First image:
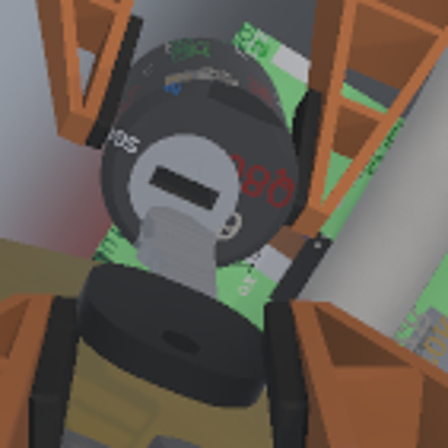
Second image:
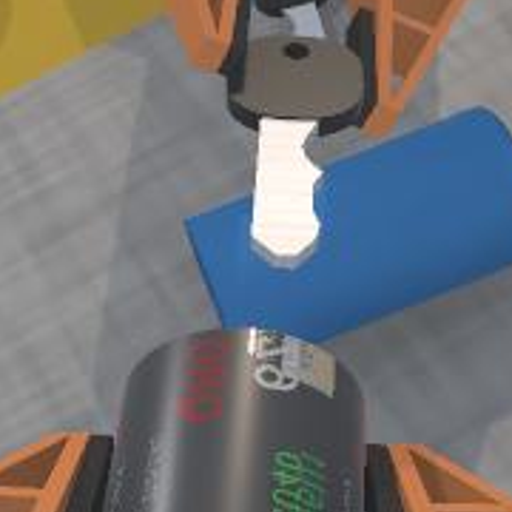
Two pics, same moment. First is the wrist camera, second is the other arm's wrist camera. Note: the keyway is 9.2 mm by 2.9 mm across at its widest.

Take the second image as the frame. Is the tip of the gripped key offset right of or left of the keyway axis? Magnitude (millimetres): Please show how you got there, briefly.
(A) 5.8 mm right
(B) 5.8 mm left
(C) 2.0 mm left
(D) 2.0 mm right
Tip at (285, 261), keyway at (257, 410)
Gap along the axis ≈ 21.7 mm
Pushed straight in, it lands at (276, 400)
Its miss has a component of 18.0 px right
Scale that way ≈ 9.13 px/mm
Offset = 18.0 / 9.13 = 2.0 mm
Final answer: D
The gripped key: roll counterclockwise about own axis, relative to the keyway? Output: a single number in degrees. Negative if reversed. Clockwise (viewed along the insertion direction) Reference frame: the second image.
1
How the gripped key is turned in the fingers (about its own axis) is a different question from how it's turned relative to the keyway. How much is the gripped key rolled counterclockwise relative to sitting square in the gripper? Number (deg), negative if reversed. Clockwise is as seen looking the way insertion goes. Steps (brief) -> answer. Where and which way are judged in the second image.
Across its tip, its midline runs from (274, 260) to (295, 261)
Square in the fingers, that would run from (275, 257) to (294, 264)
So it's rolled about 22° clockwise
Final answer: -22
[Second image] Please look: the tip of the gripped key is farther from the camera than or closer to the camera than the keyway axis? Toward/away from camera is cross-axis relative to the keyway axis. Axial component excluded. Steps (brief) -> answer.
The second image: tip at (285, 261), keyway at (257, 410)
The first image: tip at (175, 219), keyway at (184, 188)
Let g be the gap along the axis, d the offset away from the second image's camera, and s the offset to the right in the second image
s ≈ 2.0 mm
In the second image it looks 18.0 mm out along the axis: 0.78 g - 0.63 d + 0.01 s = 18.0
In the first image it looks 3.7 mm out along the axis: 0.28 g + 0.88 d - 0.39 s = 3.7
Solving: g = 21.6 mm, d = -1.8 mm
Final answer: Closer
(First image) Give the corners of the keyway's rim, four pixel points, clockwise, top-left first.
(157, 164), (220, 192), (211, 211), (148, 183)
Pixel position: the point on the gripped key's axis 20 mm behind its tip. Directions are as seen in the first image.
(174, 277)
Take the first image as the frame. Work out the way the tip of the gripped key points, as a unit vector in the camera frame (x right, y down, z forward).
[0.12, -0.19, 0.97]
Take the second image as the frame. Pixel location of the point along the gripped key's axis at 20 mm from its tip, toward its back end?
(291, 154)
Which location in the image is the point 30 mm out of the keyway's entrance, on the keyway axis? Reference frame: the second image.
(271, 224)
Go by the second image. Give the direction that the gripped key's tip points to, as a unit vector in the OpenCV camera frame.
[-0.15, 0.70, -0.70]
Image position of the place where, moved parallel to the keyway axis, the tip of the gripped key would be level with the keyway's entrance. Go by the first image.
(176, 169)
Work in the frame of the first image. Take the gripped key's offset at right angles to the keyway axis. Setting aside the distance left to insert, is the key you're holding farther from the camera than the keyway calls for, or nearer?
Nearer
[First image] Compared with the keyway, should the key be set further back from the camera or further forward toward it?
Further back
